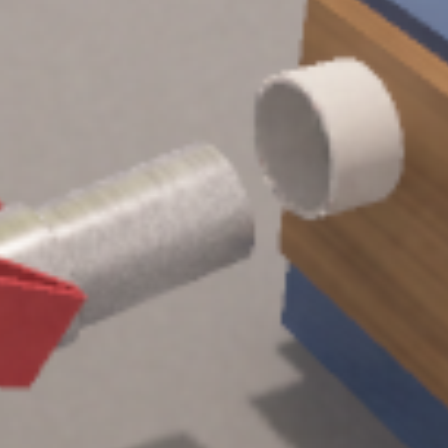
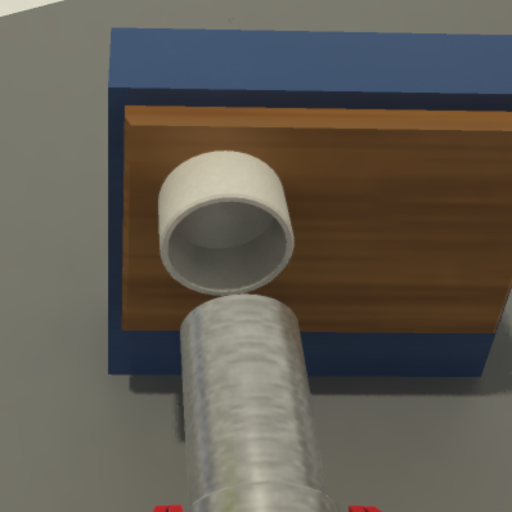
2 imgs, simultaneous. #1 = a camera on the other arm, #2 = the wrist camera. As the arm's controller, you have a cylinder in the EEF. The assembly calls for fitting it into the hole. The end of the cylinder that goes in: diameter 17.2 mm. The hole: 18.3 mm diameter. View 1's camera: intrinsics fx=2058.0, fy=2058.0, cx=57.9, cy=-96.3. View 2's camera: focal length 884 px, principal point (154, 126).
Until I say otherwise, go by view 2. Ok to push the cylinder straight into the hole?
No. Swing the cylinder's back end 8° closer to the camera, pivoting on its tip. Shift the cylinder 5 mm closer to the camera. Then guide it straight in.
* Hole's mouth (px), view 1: (292, 147)
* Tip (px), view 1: (219, 201)
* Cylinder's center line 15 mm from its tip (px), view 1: (126, 239)
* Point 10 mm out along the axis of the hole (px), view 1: (232, 162)
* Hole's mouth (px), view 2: (227, 248)
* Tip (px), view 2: (239, 331)
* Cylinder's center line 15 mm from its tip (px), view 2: (249, 425)
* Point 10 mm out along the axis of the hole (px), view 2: (233, 294)
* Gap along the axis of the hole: 12 mm
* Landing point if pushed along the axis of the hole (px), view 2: (231, 272)
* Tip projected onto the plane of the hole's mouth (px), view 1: (293, 181)
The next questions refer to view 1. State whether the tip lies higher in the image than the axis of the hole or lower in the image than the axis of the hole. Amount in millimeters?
5 mm lower
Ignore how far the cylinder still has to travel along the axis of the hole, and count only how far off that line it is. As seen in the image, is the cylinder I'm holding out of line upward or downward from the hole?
downward
